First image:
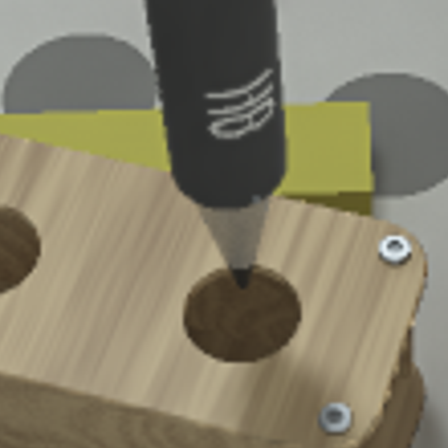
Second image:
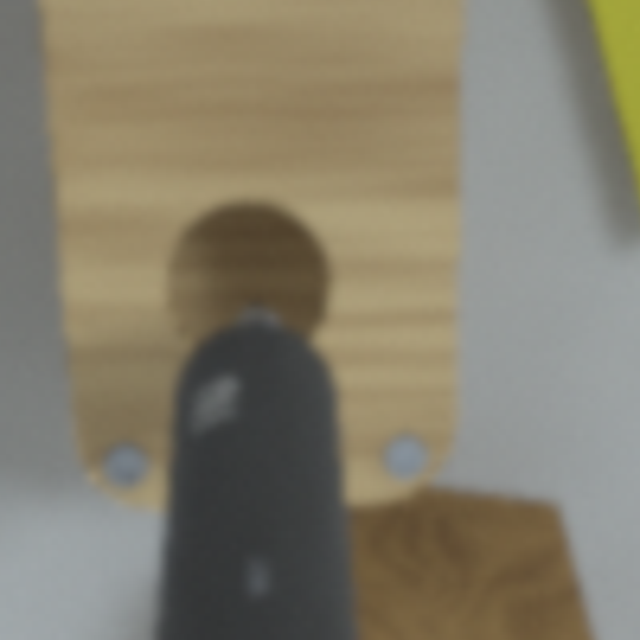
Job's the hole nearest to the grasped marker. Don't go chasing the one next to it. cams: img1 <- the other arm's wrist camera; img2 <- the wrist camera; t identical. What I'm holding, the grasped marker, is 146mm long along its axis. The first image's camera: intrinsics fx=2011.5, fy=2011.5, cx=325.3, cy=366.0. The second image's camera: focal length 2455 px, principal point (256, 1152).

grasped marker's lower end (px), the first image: (243, 284)
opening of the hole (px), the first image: (241, 312)
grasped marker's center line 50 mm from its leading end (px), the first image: (215, 47)
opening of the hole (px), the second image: (248, 286)
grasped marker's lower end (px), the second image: (255, 309)
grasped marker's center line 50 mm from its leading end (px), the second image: (255, 496)
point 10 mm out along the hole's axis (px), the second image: (248, 317)
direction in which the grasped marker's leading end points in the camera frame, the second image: [0.00, -0.59, 0.81]
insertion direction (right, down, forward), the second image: [0.00, -0.59, 0.81]
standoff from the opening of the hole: 6 mm
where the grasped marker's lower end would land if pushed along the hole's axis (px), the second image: (255, 290)
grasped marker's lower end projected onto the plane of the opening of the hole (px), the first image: (246, 309)
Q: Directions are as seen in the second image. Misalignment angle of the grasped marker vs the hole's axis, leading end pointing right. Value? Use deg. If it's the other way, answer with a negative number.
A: 0
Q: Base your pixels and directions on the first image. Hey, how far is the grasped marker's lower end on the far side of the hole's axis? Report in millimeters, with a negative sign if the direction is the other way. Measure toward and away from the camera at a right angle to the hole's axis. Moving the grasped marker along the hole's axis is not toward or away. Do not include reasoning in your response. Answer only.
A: 1
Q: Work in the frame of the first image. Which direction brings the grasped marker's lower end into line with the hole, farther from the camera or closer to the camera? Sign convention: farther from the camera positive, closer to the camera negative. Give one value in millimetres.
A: -1
